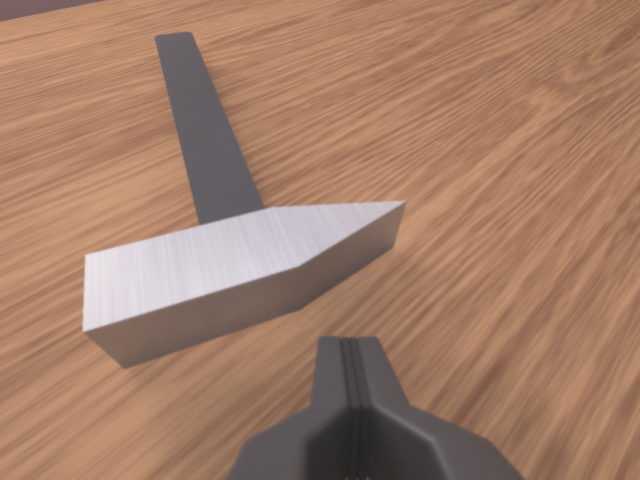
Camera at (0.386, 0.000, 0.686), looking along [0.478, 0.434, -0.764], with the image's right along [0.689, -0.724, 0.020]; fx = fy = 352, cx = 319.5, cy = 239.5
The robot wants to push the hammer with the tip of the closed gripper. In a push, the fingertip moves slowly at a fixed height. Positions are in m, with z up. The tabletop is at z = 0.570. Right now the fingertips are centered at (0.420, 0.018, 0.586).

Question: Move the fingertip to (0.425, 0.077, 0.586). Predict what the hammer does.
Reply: It slides along with almost no turn.
